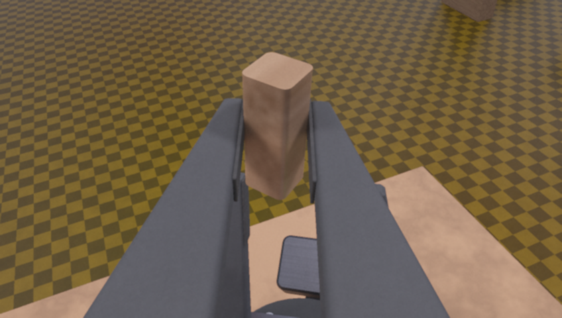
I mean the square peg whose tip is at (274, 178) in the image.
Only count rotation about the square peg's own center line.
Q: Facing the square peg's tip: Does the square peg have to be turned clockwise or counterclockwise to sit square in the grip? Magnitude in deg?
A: Clockwise, 31 degrees
